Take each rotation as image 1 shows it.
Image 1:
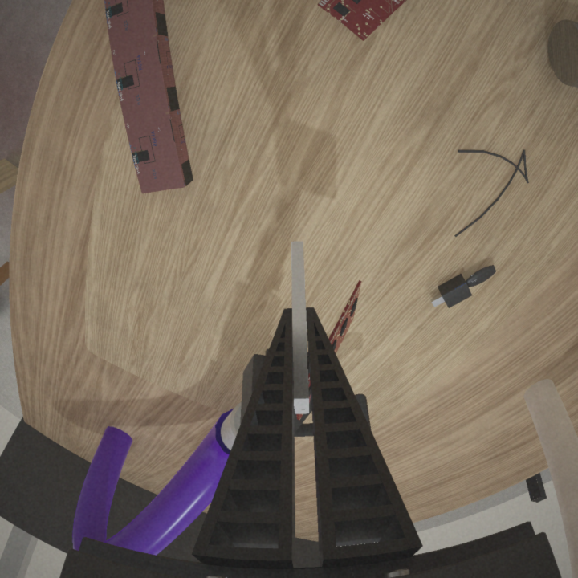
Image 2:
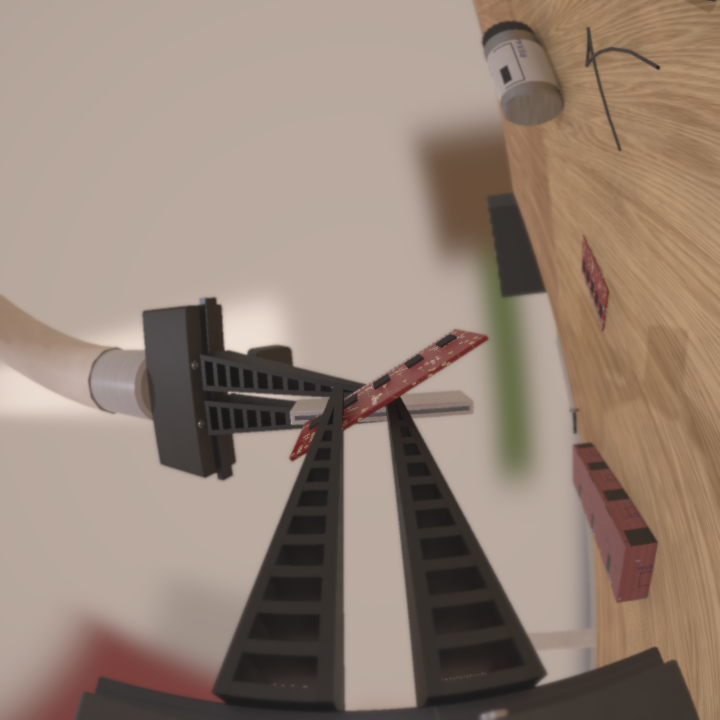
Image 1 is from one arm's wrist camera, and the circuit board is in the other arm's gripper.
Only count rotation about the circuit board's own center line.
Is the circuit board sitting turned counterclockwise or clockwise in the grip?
clockwise
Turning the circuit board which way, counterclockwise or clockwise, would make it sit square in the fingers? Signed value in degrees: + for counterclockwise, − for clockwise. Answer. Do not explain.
29
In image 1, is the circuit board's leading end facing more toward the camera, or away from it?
toward
